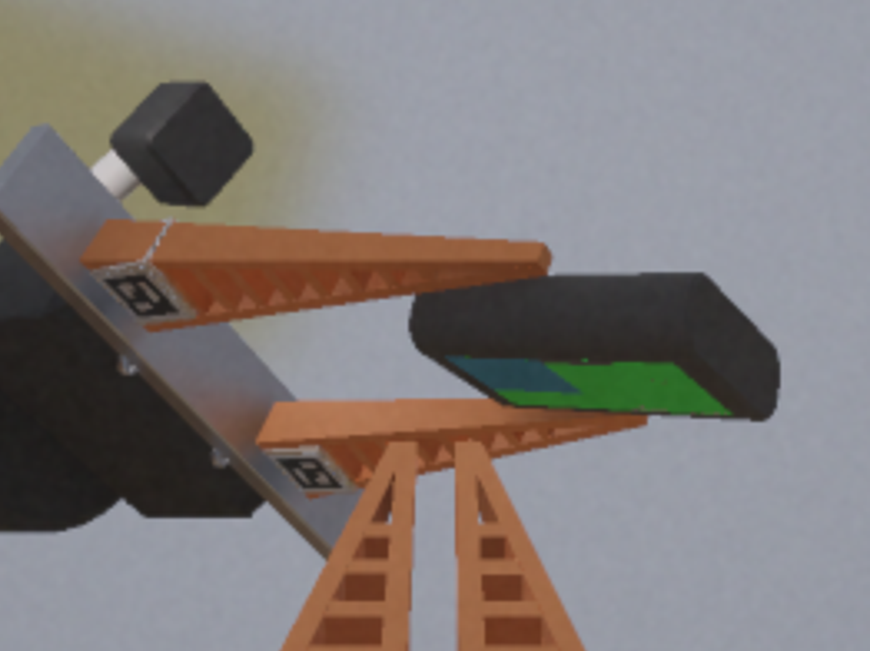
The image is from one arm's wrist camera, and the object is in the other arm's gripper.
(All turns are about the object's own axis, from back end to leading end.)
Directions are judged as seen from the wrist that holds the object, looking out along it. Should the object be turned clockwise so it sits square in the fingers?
No

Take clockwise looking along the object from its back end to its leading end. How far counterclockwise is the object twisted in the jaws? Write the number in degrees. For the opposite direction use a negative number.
-16.7

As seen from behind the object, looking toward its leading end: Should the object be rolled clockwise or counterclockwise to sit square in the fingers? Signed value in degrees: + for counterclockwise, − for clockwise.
16.7

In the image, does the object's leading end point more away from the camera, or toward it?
Toward
